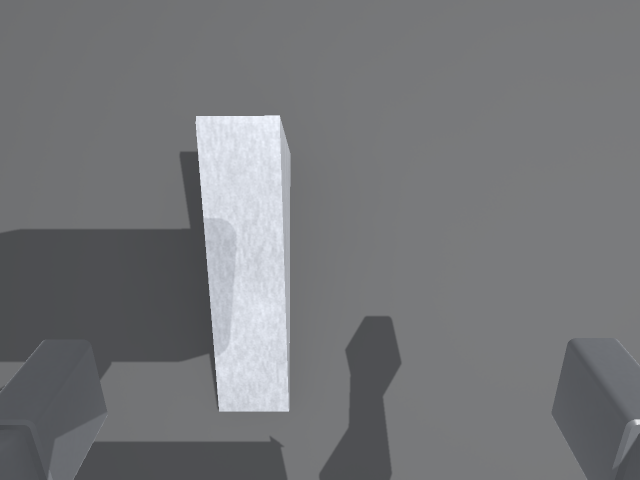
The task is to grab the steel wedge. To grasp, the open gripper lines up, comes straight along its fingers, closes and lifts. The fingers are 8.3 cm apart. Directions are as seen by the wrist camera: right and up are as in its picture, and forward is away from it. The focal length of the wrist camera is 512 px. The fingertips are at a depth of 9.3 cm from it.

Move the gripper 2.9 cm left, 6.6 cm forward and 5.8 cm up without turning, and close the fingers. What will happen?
It's held firmly, and lifts cleanly.

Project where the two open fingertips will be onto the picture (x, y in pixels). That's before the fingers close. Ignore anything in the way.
[98, 136] and [364, 134]
